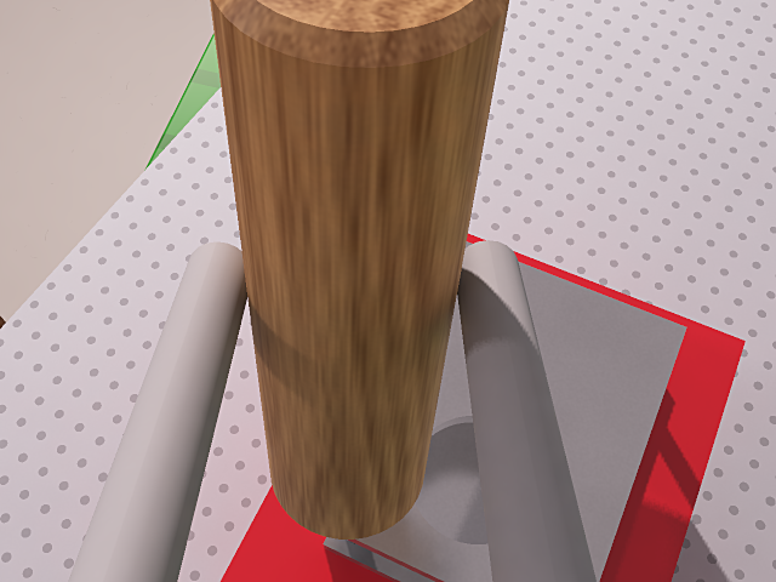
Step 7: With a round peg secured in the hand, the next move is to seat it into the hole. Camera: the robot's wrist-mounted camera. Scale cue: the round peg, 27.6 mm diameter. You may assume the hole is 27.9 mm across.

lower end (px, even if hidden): [347, 470]
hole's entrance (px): [475, 478]
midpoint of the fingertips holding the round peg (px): [353, 269]
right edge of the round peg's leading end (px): [412, 477]
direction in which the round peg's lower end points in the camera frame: [-0.05, 0.61, 0.79]

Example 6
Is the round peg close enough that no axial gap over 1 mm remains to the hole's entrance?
no
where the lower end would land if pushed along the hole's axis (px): [353, 511]

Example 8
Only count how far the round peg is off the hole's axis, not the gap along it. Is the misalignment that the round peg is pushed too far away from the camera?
No

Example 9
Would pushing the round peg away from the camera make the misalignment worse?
No

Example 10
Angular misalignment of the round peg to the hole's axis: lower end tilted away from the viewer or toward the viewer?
toward

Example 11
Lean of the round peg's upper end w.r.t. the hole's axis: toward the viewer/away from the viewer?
away

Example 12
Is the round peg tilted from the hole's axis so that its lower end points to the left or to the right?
left

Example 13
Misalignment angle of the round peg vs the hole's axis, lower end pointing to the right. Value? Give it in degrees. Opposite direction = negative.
-2
